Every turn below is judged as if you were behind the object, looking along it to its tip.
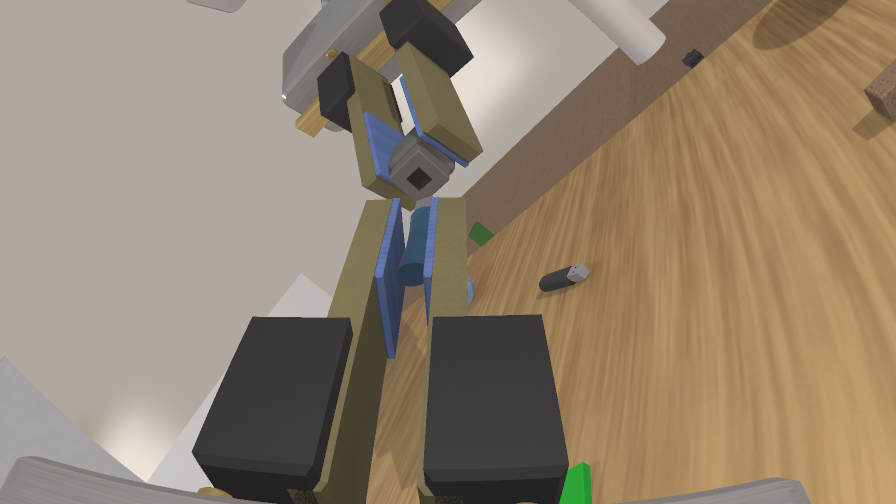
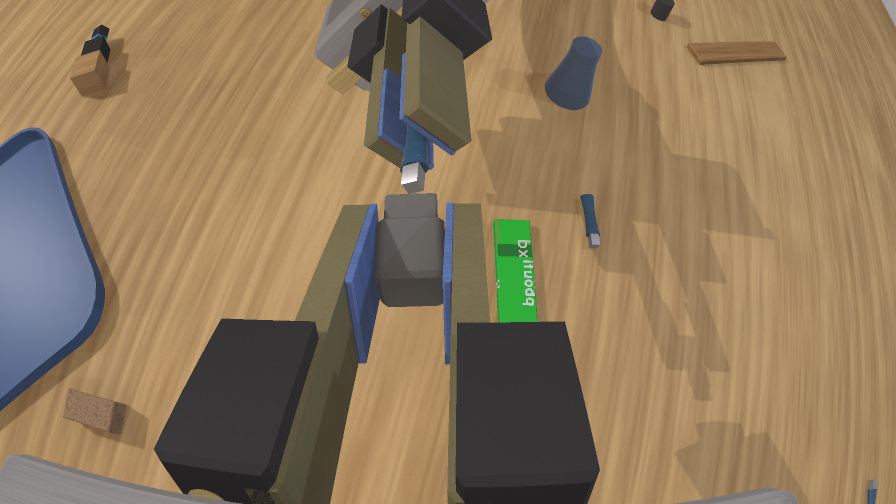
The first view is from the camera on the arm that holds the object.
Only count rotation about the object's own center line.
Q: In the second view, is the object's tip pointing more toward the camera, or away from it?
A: toward

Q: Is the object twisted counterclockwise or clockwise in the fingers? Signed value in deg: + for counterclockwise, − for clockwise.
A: 22

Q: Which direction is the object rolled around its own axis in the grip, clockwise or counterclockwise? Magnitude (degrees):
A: counterclockwise, 22°

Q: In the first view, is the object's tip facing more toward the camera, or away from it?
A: away
